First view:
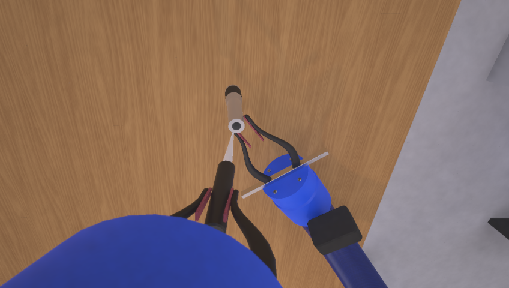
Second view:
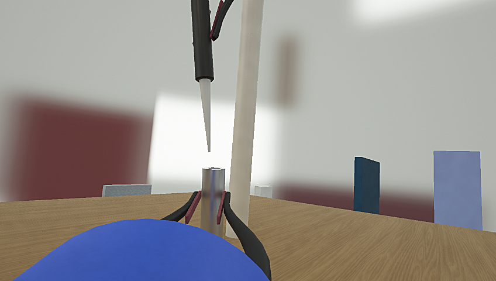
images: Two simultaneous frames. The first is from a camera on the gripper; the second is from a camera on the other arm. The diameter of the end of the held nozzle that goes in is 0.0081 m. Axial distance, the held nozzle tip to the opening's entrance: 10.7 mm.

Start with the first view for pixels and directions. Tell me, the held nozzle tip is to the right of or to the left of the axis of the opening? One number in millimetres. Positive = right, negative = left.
-3.8

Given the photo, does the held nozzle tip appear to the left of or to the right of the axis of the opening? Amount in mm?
Left, 3.8 mm

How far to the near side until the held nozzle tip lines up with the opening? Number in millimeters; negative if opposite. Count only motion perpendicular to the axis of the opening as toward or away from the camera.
1.1

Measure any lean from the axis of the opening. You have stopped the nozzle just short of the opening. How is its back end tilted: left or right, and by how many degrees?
Left, 7.6°

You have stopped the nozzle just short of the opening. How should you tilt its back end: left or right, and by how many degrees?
Right, 7.6°

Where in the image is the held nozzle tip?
(233, 133)

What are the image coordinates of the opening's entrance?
(236, 126)

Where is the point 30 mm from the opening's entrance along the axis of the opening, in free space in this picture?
(238, 143)

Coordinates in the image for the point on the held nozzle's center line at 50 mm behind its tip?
(226, 166)

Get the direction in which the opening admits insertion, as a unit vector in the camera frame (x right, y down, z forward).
[-0.11, -0.54, 0.84]

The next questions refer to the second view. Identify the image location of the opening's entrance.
(214, 168)

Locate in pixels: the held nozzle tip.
(209, 152)

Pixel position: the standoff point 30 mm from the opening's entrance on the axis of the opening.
(215, 123)

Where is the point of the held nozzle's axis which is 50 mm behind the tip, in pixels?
(204, 80)

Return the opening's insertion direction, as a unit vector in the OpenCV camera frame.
[-0.04, 1.00, -0.02]

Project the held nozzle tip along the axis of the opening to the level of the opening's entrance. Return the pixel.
(208, 167)

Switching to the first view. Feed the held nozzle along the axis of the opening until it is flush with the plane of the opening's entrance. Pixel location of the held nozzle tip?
(232, 127)

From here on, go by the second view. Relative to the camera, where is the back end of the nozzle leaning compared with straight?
Away from the camera
